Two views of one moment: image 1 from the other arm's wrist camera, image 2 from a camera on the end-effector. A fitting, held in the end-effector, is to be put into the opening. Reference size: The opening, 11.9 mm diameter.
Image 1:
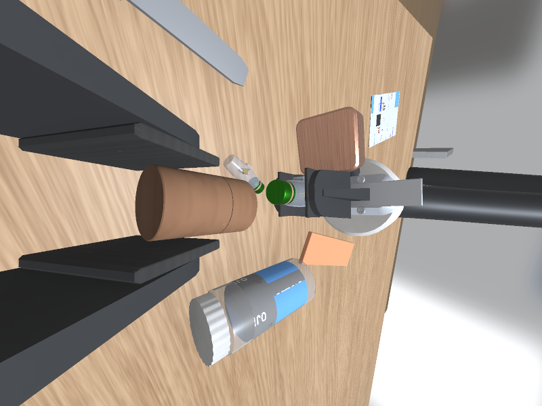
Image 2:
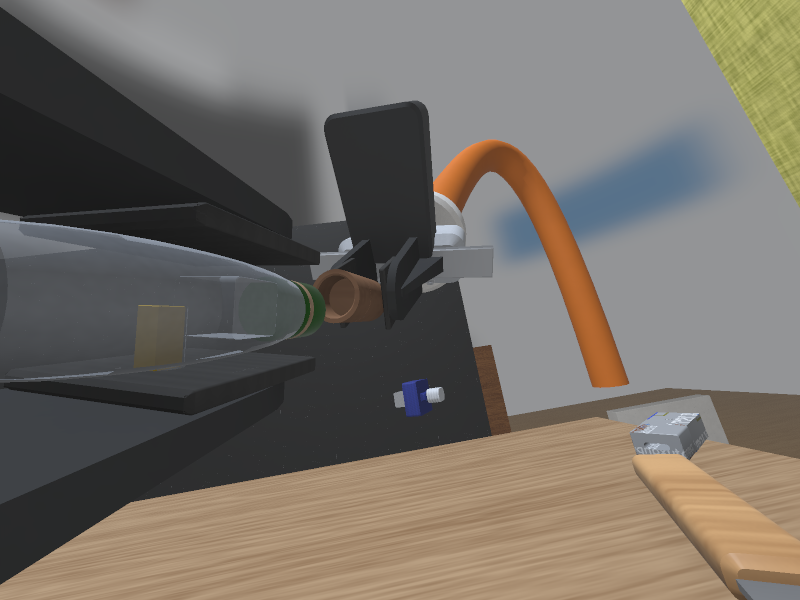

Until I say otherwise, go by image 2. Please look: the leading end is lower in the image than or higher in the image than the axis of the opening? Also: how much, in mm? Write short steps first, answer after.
Leading end at [302, 310], opening at [334, 295]
Gap along the axis ≈ 23.4 mm
Pushed straight in, it lands at [354, 311]
Its miss has a component of 13.9 px toward the bottom of the picture
Scale that way ≈ 3.57 px/mm
Offset = 13.9 / 3.57 = 3.9 mm
Final answer: 3.9 mm lower

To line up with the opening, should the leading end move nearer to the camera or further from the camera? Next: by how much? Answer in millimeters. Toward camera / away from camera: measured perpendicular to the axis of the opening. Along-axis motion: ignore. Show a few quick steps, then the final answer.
Image 2: leading end at [302, 310], opening at [334, 295]
Image 1: leading end at [275, 192], opening at [238, 205]
Let g be the gap along the axis, d the offset away from image 2's camera, and s the offset downward in image 2
s ≈ 3.9 mm
In image 2 it looks 5.7 mm out along the axis: 0.49 g + 0.87 d - 0.04 s = 5.7
In image 1 it looks 14.6 mm out along the axis: 0.75 g + 0.06 d - 0.66 s = 14.6
Solving: g = 23.4 mm, d = -6.5 mm
Final answer: 6.5 mm further

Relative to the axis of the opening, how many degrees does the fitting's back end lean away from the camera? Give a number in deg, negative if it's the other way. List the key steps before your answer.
Leading end at [302, 310]
30 mm back along its center line: [118, 304]
If it were straight, that would be at [108, 304]
The difference has a component of 9.6 px nearer to the camera
At about 7.34 px/mm, that's 9.6 / 7.34 = 1.3 mm
Its back end leans asin(1.3 / 30) = 2° that way, so its leading end points further from the camera
Final answer: -2

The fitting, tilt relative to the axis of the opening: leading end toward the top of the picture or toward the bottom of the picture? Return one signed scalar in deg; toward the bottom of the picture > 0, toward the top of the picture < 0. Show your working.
Leading end at [302, 310]
30 mm back along its center line: [118, 304]
If it were straight, that would be at [108, 304]
The difference has a component of 1.1 px toward the top of the picture
At about 10.81 px/mm, that's 1.1 / 10.81 = 0.1 mm
Its back end leans asin(0.1 / 30) = 0° that way
Final answer: 0
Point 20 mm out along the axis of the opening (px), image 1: [278, 206]
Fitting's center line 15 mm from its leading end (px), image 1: [294, 193]
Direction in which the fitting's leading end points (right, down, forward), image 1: [-0.63, 0.01, -0.78]
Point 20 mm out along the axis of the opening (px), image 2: [288, 289]
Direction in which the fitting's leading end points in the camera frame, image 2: [0.23, 0.05, 0.97]
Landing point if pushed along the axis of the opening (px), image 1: [229, 186]

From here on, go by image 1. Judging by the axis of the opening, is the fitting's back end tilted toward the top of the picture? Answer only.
Yes
